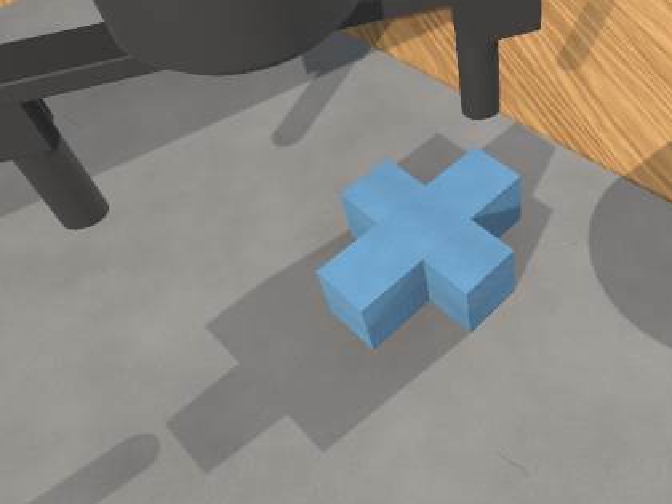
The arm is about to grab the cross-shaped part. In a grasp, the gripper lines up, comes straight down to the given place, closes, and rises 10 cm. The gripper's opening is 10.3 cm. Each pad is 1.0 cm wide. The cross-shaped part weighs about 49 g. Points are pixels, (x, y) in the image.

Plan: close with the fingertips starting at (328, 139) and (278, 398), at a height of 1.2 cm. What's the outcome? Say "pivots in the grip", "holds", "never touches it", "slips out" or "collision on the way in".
never touches it
